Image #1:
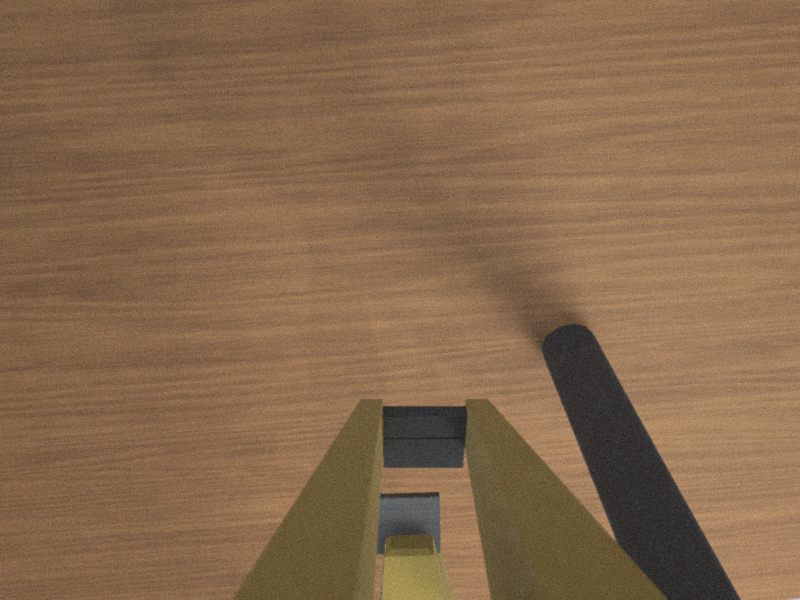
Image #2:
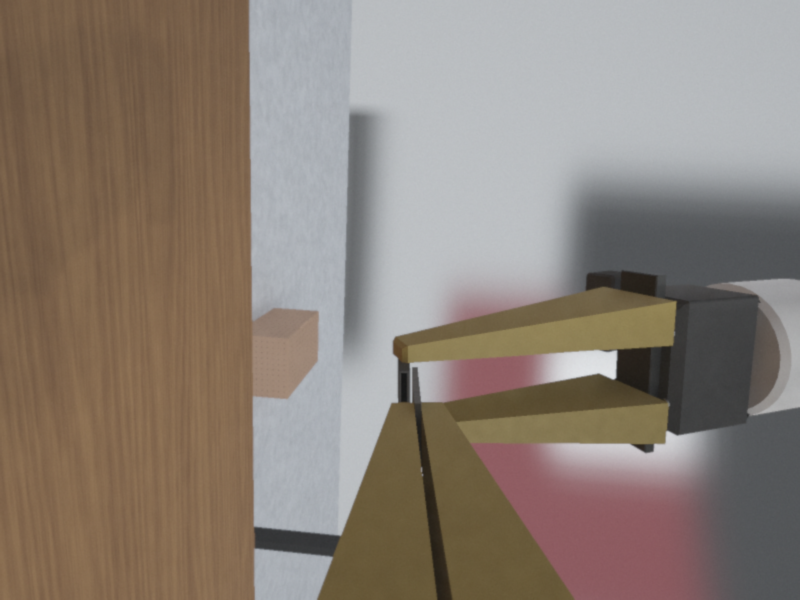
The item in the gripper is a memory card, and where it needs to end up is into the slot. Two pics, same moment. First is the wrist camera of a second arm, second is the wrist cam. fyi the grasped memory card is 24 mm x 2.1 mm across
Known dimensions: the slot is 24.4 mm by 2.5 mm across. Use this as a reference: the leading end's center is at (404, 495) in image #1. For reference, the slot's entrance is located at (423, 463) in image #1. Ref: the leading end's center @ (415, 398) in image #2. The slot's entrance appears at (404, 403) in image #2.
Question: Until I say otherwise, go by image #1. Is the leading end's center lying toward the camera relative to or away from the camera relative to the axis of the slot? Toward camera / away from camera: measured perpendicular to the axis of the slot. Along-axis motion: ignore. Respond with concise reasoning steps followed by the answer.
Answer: Image #1: leading end at (404, 495), slot at (423, 463)
Image #2: leading end at (415, 398), slot at (404, 403)
Let g be the gap along the axis, d the offset away from image #1's camera, and s the offset to the right in image #1
s ≈ -6.1 mm
In image #1 it looks 10.8 mm out along the axis: 0.67 g - 0.74 d - 0.02 s = 10.8
In image #2 it looks 4.0 mm across the axis (right is positive): -1.0 d - 0.01 s = 4.0
Solving: g = 11.6 mm, d = -3.9 mm
Answer: toward

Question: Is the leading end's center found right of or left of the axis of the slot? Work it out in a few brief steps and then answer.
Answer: Leading end at (404, 495), slot at (423, 463)
Gap along the axis ≈ 11.5 mm
Pushed straight in, it lands at (404, 471)
Its miss has a component of 18.1 px left
Scale that way ≈ 2.96 px/mm
Offset = 18.1 / 2.96 = 6.1 mm
Answer: left

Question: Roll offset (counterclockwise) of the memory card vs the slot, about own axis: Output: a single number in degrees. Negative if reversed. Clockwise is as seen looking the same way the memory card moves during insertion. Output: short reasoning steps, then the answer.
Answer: Across its leading end, its midline runs from (370, 496) to (439, 493)
Matched to the slot, that would run from (370, 496) to (439, 493)
So it's rolled about 0°
Answer: 0

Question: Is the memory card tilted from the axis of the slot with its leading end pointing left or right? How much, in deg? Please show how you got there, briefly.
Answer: Leading end at (404, 495)
20 mm back along its center line: (407, 531)
If it were straight, that would be at (404, 531)
The difference has a component of 2.6 px right
At about 2.74 px/mm, that's 2.6 / 2.74 = 0.9 mm
Its tail end leans asin(0.9 / 20) = 3° that way, so its leading end points left
Answer: left, 3 deg
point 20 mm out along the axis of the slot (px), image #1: (422, 502)
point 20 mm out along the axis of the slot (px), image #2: (405, 423)
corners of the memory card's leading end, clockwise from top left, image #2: (411, 366), (417, 366), (418, 428), (412, 428)
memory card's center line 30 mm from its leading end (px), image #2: (417, 436)
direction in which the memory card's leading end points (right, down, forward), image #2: [-0.01, -0.21, 0.98]
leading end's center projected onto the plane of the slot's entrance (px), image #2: (413, 387)
